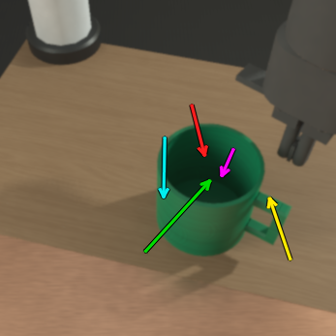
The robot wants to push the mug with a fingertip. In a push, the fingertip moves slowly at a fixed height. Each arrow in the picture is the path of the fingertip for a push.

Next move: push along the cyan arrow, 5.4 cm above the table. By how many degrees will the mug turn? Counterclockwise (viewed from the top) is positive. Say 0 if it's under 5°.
45

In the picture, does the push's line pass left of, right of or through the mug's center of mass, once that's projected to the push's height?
Left of it

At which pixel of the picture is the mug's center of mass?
[211, 198]

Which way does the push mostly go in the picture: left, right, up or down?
down
